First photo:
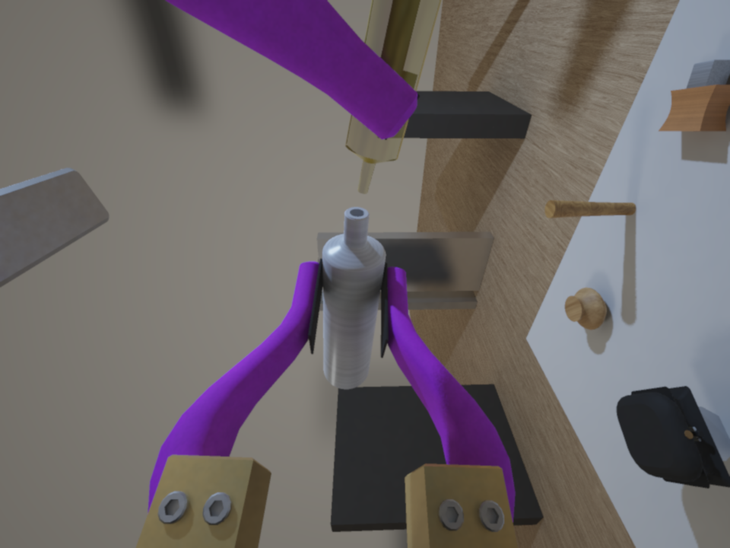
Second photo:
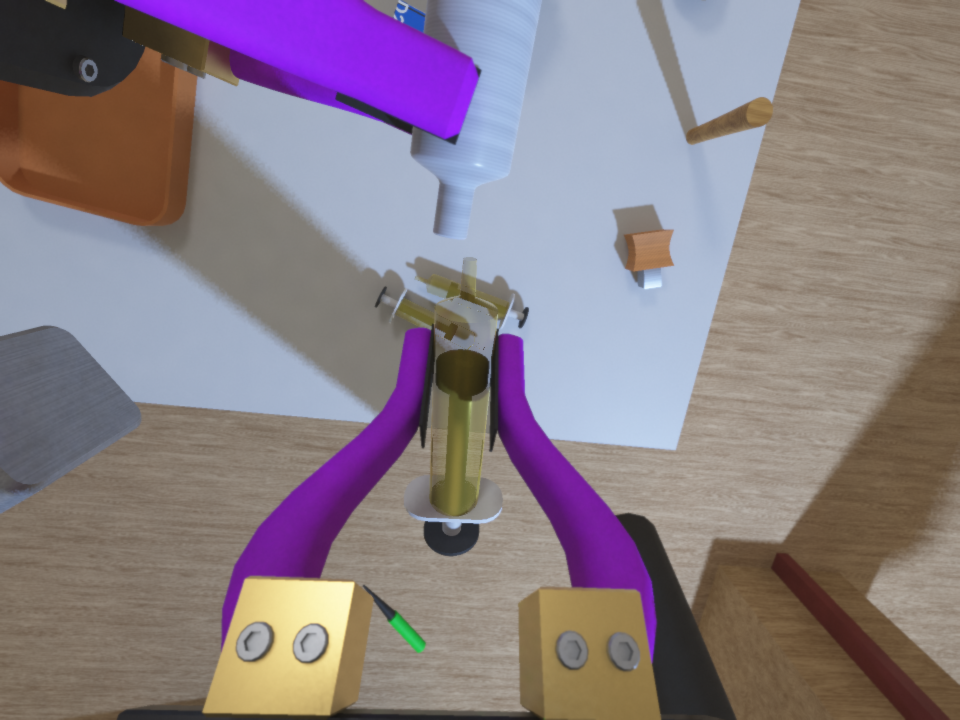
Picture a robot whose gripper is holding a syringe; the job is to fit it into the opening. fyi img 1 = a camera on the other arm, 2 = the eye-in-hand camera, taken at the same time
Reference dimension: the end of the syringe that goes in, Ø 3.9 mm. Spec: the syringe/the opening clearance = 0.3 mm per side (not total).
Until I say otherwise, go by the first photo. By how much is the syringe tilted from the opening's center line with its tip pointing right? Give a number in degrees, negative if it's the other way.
-8

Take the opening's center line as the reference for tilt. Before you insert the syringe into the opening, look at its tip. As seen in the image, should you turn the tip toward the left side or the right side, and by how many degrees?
The right side, 8 degrees

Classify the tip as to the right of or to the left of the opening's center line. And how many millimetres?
1.2 mm right

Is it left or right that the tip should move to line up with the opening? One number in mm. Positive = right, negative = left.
-1.2

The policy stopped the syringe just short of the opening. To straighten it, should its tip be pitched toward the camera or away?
Its tip should be pitched away from the camera.

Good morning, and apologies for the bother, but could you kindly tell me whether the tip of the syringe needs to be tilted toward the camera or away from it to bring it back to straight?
Away

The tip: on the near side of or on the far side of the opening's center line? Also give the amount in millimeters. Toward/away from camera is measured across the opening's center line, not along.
5.4 mm to the far side

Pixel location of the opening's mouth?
(357, 212)

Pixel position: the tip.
(362, 191)

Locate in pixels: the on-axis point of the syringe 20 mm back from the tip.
(377, 124)

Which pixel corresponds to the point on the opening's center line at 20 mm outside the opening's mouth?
(361, 147)

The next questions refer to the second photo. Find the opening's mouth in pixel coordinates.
(449, 236)

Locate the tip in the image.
(470, 259)

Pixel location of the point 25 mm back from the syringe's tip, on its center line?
(463, 352)

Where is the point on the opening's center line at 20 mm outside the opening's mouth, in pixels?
(437, 320)

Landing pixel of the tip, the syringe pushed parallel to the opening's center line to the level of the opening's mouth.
(473, 239)

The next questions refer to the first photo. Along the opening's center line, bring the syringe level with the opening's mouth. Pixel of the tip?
(361, 204)
